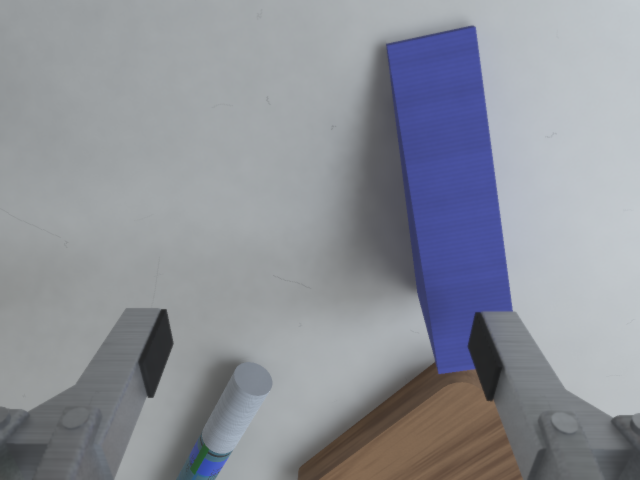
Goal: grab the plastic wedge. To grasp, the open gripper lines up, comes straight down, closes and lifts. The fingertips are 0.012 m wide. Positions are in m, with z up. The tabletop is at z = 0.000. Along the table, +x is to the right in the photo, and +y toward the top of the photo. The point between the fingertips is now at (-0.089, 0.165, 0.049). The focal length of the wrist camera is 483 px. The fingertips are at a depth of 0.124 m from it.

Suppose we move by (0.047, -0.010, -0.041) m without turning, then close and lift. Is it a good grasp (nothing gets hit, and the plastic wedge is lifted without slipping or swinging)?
Yes.

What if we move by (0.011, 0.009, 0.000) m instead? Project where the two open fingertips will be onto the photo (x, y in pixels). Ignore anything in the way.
(211, 299) and (523, 302)

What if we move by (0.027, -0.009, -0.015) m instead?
(282, 315) and (545, 318)
